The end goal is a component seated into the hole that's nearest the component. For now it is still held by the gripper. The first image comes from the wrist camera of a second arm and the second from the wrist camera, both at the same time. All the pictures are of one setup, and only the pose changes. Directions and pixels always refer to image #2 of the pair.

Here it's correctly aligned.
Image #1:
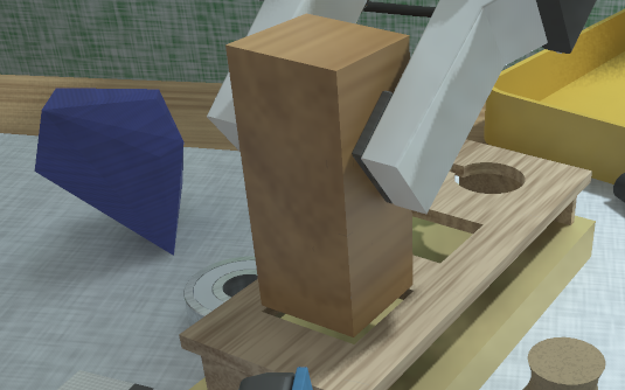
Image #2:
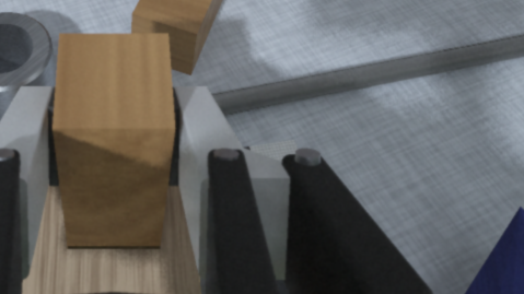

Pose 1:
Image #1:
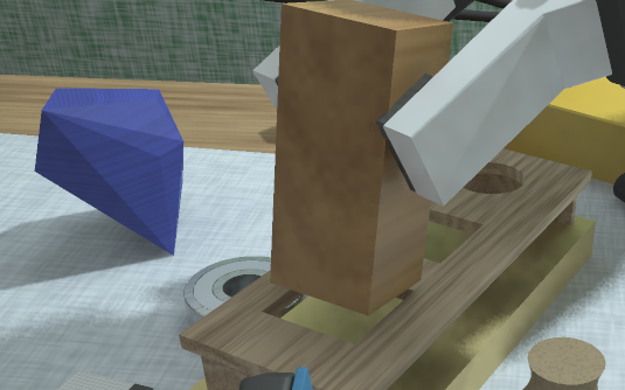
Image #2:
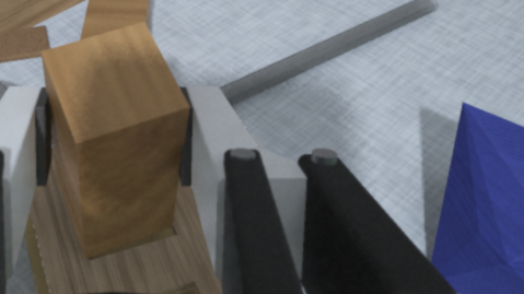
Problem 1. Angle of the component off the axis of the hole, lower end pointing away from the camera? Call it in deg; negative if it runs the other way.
+11
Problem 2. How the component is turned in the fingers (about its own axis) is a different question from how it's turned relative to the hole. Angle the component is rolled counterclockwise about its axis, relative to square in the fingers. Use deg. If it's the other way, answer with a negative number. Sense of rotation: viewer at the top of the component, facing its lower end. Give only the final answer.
+20
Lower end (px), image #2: (112, 201)
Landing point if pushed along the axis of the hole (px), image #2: (113, 214)

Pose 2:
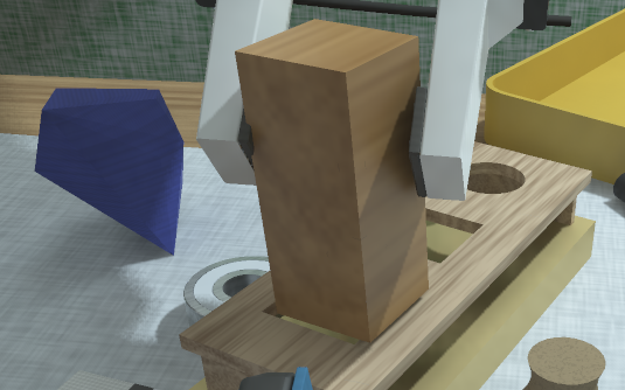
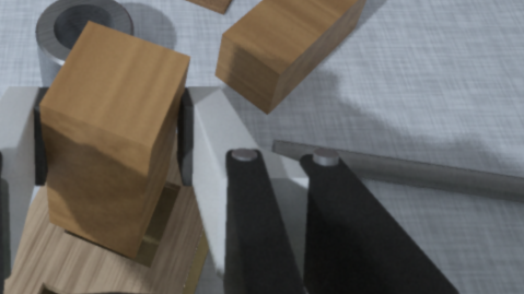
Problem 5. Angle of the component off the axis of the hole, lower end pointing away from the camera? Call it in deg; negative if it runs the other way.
+1
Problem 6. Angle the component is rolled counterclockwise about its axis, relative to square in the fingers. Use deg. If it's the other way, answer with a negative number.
-23
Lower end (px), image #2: (109, 200)
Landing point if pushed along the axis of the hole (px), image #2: (109, 202)

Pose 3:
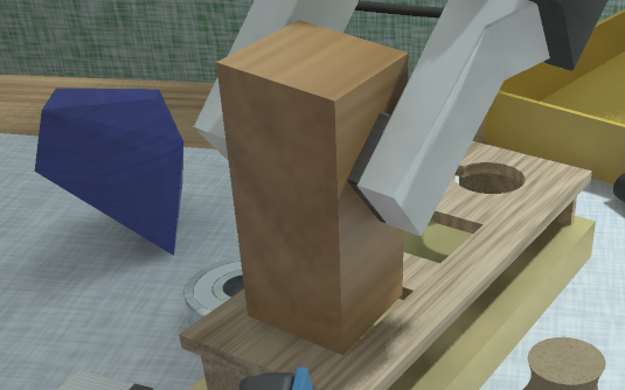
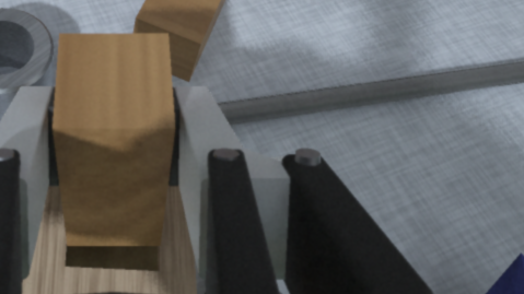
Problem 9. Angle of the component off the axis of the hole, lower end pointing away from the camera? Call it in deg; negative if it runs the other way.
-2
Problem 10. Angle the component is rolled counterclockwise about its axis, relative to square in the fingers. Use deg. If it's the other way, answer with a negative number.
0
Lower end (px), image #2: (113, 201)
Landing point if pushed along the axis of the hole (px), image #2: (113, 204)

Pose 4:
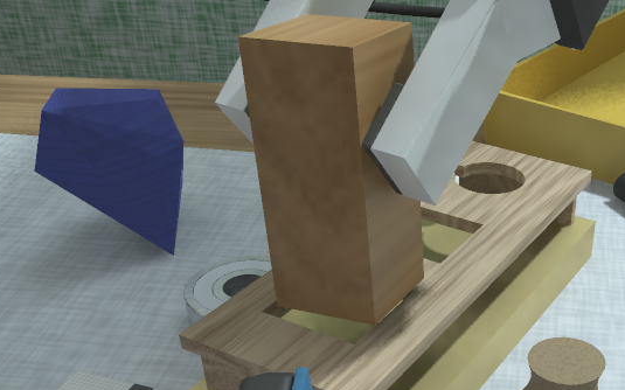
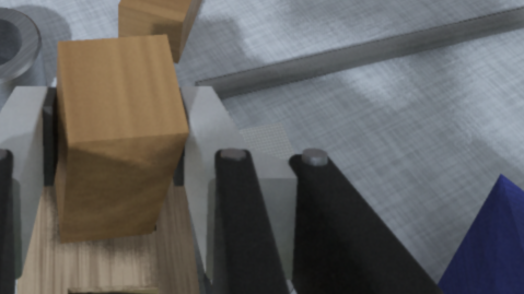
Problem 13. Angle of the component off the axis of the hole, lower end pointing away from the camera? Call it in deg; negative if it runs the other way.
+4
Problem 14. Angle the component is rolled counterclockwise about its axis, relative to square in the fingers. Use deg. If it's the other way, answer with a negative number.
+8
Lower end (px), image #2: (101, 194)
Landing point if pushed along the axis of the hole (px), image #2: (101, 198)
